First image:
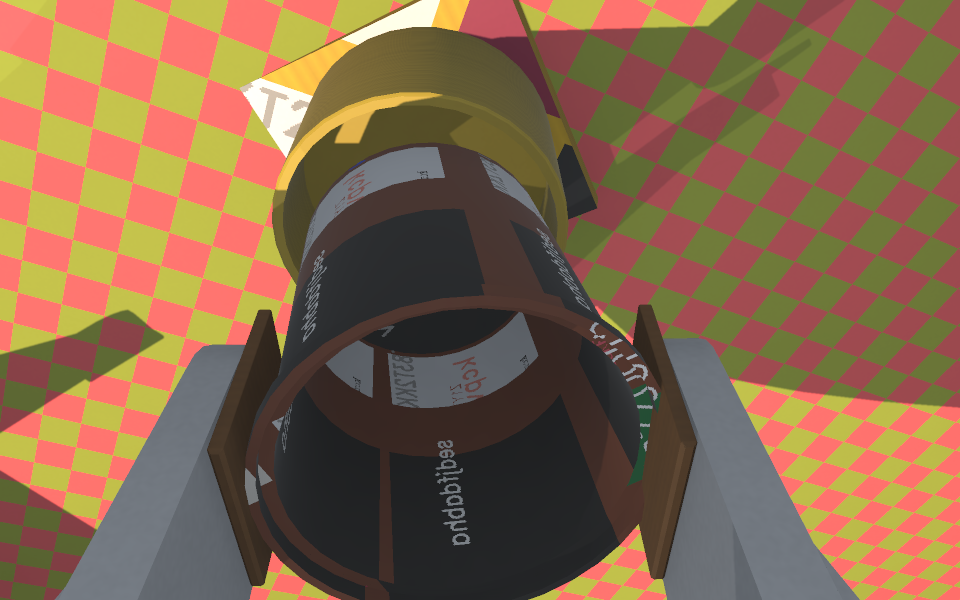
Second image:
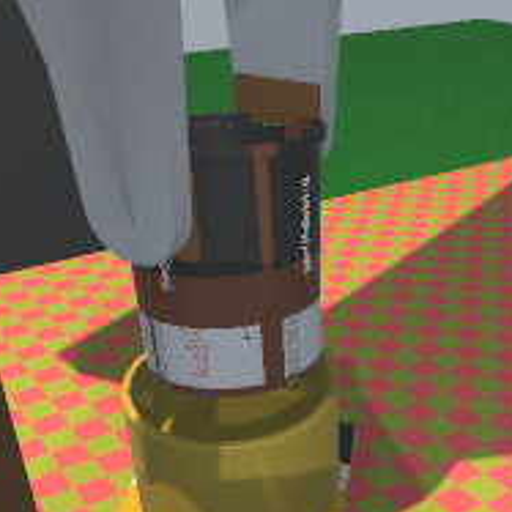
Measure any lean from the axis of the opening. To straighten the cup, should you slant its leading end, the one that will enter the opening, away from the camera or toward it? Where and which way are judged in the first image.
toward
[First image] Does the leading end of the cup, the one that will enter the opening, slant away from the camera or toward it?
away
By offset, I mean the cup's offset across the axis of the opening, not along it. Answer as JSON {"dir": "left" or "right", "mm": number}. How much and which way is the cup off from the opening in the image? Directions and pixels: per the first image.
{"dir": "right", "mm": 1}
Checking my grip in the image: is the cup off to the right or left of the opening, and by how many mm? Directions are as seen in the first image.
Right, 1 mm
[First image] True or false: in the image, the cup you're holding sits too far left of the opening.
False
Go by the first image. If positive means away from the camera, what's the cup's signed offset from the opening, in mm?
+1 mm
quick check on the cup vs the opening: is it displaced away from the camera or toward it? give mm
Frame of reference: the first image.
away from the camera, 1 mm
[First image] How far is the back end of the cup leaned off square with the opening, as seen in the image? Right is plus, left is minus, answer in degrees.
6°
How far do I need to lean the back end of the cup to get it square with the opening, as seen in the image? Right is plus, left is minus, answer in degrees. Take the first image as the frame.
-6°
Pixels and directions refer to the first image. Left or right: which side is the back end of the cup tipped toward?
Right
